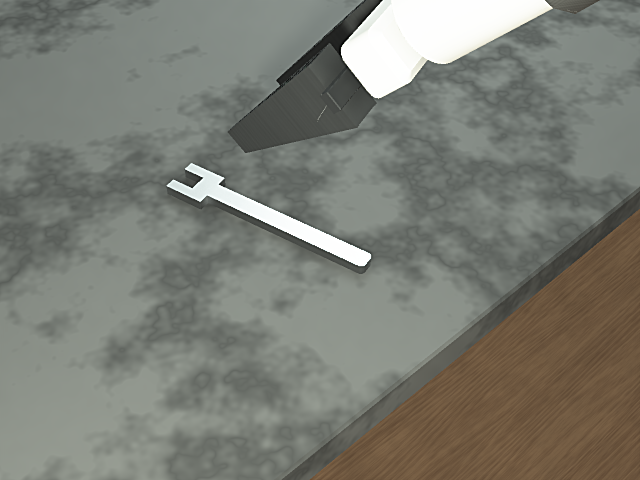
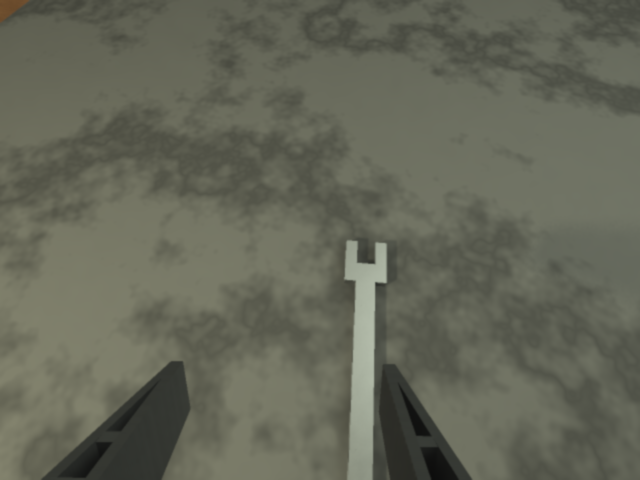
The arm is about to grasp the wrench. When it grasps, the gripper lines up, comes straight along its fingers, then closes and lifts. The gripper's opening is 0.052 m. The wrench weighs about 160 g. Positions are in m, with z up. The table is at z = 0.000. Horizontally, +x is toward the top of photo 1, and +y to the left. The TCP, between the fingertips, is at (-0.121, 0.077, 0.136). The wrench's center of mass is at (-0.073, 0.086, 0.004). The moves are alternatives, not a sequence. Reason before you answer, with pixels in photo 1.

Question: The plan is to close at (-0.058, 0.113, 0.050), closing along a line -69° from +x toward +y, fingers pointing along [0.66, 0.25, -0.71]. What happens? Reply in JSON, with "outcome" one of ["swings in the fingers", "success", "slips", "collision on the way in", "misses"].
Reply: Open fingertips: (184, 163) and (255, 146)
Their height above the table: 0.050 m
Way in: clear.
Between the pads: nothing. They close 0.051 m short of it.
Answer: {"outcome": "misses"}

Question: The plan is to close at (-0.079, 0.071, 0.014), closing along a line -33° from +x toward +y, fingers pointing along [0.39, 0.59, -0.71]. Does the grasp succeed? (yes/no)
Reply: Open fingertips: (258, 232) and (300, 190)
Their height above the table: 0.014 m
Way in: clear.
Between the pads: nothing. They close 0.001 m short of it.
Answer: no

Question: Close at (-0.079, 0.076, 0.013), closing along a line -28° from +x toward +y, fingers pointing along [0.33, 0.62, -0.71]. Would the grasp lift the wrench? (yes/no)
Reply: Open fingertips: (253, 234) and (290, 189)
Their height above the table: 0.013 m
Way in: clear.
The fingers overlap it by 0.001 m from their tips.
They meet a corner or a slope.
That's too steep for friction to hold.
Answer: no

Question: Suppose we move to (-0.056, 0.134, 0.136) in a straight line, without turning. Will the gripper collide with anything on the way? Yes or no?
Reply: Path of the gripper's tip: (262, 114) to (176, 49)
Height above the table: 0.136 m to 0.136 m
Nothing is in the way.
Answer: No

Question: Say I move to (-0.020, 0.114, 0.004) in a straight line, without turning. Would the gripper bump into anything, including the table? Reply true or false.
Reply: Path of the gripper's tip: (262, 114) to (226, 166)
Height above the table: 0.136 m to 0.004 m
After 0.158 m, a finger hits the wrench at (217, 192).
Answer: true

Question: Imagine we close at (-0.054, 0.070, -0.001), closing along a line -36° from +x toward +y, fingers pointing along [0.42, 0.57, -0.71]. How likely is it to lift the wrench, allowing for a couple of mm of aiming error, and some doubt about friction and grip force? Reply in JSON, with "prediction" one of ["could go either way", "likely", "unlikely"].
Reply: Open fingertips: (260, 222) and (303, 183)
Their height above the table: -0.001 m
Way in: a finger hits the wrench at (282, 225).
Answer: {"prediction": "unlikely"}

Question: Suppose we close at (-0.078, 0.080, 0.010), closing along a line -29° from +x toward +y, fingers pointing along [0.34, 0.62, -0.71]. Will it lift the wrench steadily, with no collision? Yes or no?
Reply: Open fingertips: (248, 237) and (285, 192)
Their height above the table: 0.010 m
Way in: clear.
The fingers overlap it by 0.005 m from their tips.
Width at the pads: 0.013 m
Once gripped, the pads press on it about 5° from head-on.
Weight: about 160 g
Center of mass: (260, 215)
The pads can hold that.
Answer: Yes
